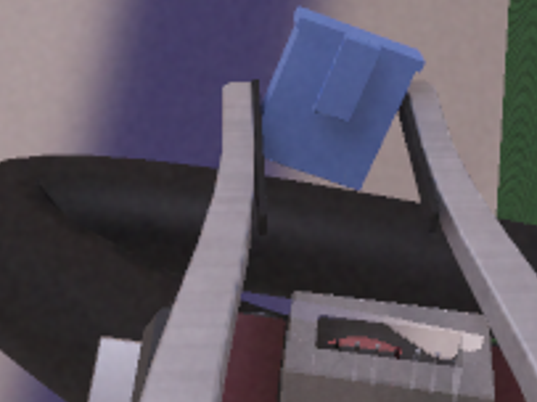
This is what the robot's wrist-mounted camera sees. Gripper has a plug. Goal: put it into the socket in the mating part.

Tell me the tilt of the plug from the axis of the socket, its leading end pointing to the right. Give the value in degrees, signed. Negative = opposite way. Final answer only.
-18

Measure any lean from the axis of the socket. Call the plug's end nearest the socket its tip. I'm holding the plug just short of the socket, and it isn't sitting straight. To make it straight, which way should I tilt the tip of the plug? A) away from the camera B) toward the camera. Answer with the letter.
A

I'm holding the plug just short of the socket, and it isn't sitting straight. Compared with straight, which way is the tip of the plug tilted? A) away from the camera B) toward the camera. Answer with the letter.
B

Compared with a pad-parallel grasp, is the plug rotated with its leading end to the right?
no

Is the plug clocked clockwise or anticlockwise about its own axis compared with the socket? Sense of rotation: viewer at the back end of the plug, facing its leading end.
anticlockwise

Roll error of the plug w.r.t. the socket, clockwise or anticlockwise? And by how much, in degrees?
anticlockwise, 7°

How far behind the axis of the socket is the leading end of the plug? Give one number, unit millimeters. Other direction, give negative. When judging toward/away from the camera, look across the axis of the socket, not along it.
30.6

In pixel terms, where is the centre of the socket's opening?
[388, 340]

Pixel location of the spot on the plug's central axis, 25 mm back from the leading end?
[358, 40]

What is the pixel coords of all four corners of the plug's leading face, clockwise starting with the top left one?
[246, 139], [355, 177], [359, 192], [246, 153]

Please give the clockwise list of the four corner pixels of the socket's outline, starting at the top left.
[318, 314], [461, 332], [463, 367], [314, 347]

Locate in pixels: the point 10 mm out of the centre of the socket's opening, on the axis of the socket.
[395, 295]

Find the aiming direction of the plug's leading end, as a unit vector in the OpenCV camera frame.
[-0.36, 0.89, 0.28]

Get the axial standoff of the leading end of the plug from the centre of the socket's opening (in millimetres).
5.0 mm

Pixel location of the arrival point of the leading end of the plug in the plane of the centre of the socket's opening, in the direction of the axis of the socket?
[301, 186]
